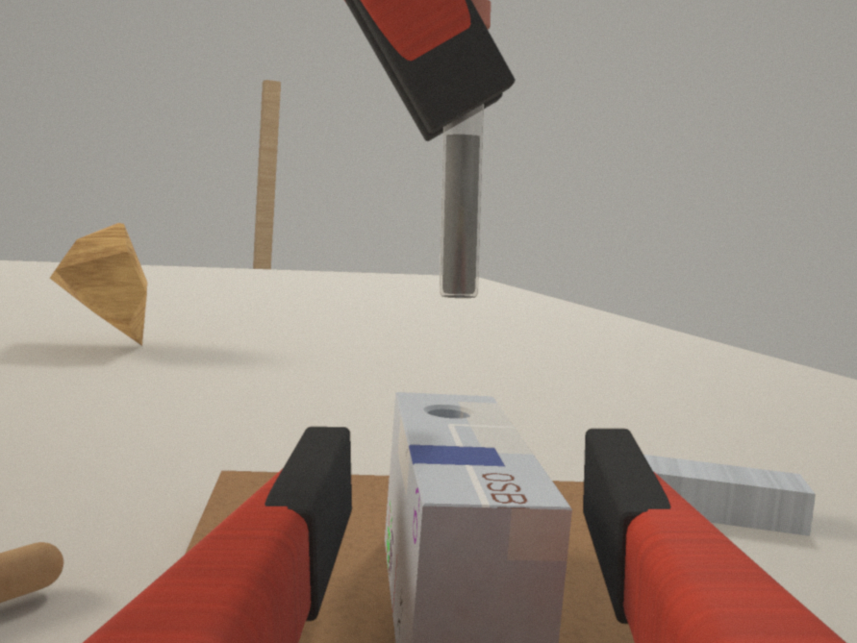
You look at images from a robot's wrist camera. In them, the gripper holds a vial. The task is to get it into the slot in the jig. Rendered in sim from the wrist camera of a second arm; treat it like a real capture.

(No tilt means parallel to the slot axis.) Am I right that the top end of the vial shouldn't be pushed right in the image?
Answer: No
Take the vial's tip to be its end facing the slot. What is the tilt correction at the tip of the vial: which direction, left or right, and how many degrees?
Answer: Left, 3°
